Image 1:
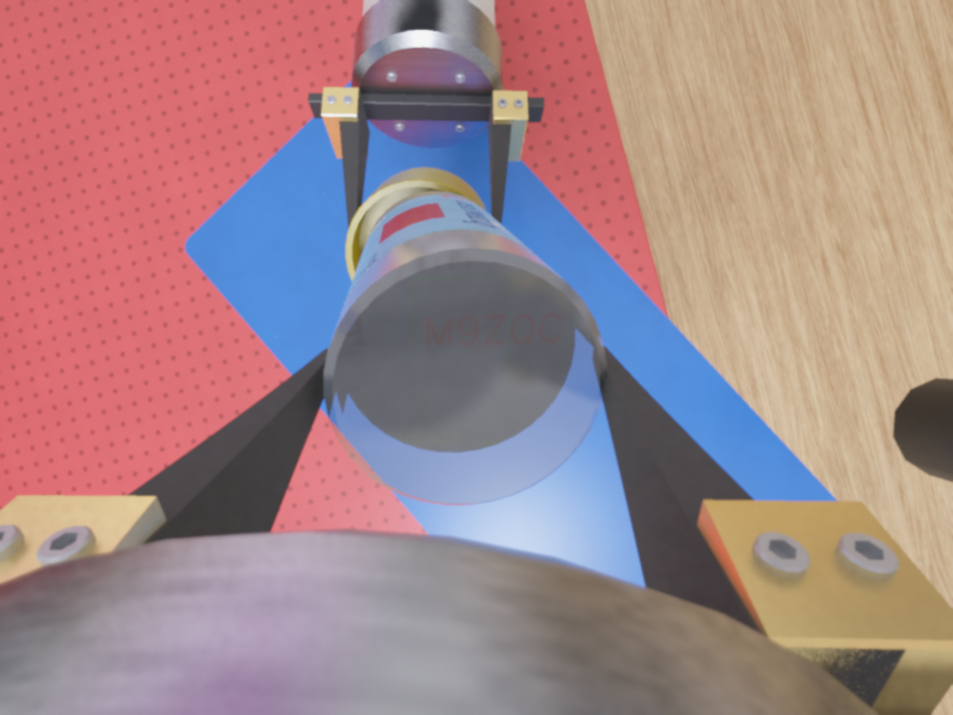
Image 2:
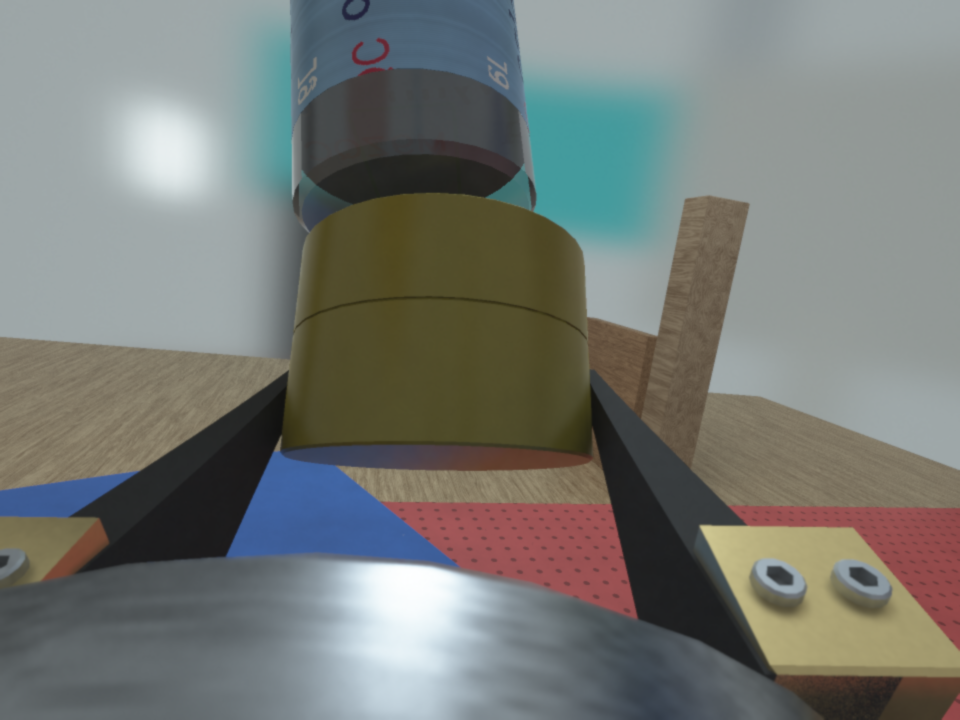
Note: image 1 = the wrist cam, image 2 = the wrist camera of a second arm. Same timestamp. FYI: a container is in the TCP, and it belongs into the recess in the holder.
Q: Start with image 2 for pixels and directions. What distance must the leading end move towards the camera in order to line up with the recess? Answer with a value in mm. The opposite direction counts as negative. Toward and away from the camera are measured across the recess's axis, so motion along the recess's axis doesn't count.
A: 0
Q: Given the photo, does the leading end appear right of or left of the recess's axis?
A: left
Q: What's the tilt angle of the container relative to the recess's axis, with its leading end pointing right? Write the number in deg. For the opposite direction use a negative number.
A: +6
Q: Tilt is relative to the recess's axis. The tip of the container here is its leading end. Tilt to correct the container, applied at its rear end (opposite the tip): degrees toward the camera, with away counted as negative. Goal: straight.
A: -3°
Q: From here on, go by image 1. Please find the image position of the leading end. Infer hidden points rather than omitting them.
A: [436, 264]
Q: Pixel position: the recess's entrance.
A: [421, 258]
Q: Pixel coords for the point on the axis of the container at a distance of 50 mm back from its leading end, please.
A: [445, 298]
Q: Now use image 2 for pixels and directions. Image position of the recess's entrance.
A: [445, 270]
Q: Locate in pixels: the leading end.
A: [418, 220]
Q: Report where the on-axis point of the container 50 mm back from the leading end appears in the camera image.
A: [407, 50]
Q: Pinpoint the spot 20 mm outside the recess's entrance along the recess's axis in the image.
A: [448, 198]
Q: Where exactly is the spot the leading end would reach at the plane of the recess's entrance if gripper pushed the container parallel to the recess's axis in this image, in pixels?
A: [416, 268]
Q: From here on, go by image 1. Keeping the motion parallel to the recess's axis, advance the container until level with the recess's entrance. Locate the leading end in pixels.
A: [437, 256]
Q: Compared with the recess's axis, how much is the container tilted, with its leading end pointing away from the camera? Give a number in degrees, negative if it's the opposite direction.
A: +4
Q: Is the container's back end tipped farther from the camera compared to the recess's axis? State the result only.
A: no
